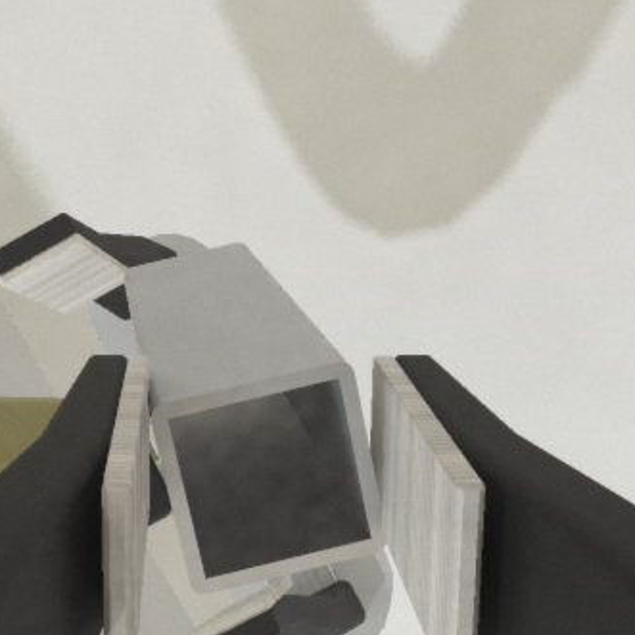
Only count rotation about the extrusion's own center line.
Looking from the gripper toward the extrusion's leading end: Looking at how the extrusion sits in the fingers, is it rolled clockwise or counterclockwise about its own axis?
Counterclockwise
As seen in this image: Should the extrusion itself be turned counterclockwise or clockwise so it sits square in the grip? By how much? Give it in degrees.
13° clockwise
